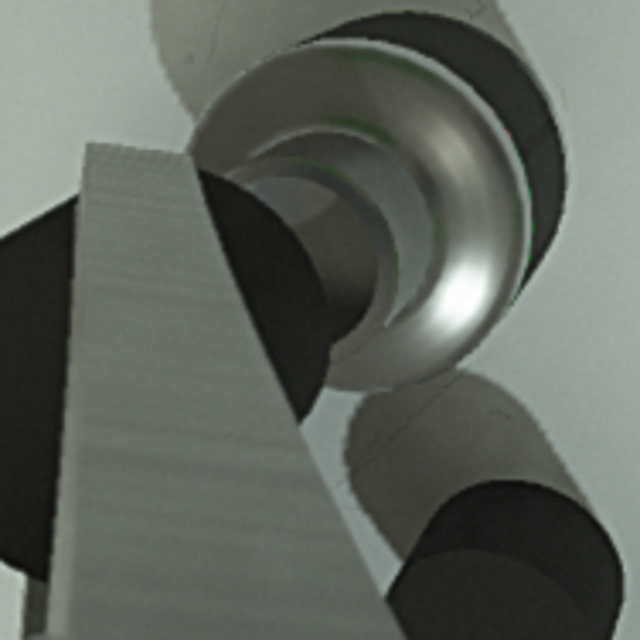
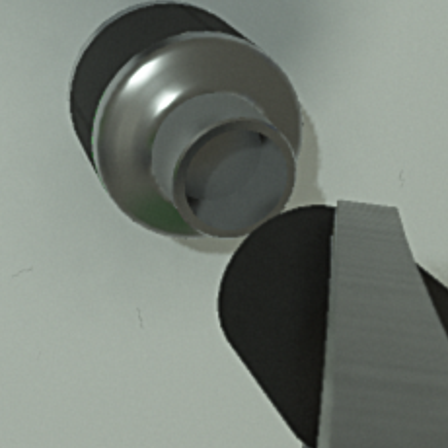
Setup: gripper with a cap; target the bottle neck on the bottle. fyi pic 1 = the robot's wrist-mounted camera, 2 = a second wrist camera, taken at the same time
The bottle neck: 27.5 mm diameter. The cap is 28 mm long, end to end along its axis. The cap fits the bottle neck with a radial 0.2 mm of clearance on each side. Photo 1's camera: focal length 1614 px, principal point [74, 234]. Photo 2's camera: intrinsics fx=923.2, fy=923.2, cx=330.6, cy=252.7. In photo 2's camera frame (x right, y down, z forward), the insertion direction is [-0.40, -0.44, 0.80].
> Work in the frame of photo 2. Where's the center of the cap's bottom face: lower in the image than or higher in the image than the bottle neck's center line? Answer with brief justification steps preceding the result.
Leading end at [303, 289], bottle neck at [237, 181]
Gap along the axis ≈ 39.0 mm
Pushed straight on, it lands at [233, 202]
Its miss has a component of 20.9 px down in the image
Scale that way ≈ 4.34 px/mm
Offset = 20.9 / 4.34 = 4.8 mm
Answer: Lower
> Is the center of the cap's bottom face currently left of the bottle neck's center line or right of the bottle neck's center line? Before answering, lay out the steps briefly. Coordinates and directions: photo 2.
Leading end at [303, 289], bottle neck at [237, 181]
Gap along the axis ≈ 39.0 mm
Pushed straight on, it lands at [233, 202]
Its miss has a component of 4.4 px left
Scale that way ≈ 4.61 px/mm
Offset = 4.4 / 4.61 = 1.0 mm
Answer: Left
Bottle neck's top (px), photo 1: [288, 265]
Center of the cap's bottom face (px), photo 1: [179, 318]
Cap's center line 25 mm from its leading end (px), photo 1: [68, 409]
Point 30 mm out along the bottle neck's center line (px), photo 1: [201, 336]
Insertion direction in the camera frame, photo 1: [0.43, -0.24, 0.87]
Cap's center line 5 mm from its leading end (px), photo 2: [315, 301]
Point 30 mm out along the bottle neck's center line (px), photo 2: [289, 242]
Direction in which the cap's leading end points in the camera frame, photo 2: [-0.43, -0.39, 0.82]
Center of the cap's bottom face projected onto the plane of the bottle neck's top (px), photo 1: [297, 228]
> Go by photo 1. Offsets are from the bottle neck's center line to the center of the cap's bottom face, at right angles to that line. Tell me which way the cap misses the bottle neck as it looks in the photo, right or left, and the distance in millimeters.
Right, 1.0 millimeters
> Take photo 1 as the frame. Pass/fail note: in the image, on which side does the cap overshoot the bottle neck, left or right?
Right
